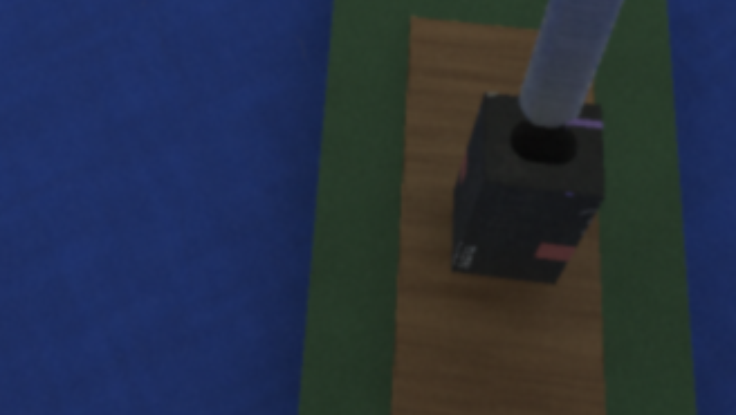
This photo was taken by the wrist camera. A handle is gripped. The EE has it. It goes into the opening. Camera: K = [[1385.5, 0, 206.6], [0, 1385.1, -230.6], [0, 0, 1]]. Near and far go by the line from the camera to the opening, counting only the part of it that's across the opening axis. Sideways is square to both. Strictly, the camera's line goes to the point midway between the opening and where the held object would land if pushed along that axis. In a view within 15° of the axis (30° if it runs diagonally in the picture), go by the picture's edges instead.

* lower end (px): [545, 116]
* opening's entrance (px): [543, 142]
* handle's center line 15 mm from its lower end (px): [562, 66]
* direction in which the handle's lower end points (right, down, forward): [0.01, 0.67, 0.74]
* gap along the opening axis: 16 mm
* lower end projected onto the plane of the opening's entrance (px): [528, 155]
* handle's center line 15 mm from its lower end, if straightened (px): [562, 75]

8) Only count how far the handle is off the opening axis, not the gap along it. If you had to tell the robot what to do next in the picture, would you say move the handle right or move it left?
I'd say move it right.

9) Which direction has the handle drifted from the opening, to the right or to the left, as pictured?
It has drifted to the left.

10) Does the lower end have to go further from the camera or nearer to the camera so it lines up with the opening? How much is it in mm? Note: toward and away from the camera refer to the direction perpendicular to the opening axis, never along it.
further, 3 mm

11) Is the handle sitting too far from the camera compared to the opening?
No

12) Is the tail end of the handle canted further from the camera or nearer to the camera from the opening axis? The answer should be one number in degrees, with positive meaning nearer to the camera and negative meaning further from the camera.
-5

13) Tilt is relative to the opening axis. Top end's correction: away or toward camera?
toward
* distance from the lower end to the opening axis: 3 mm
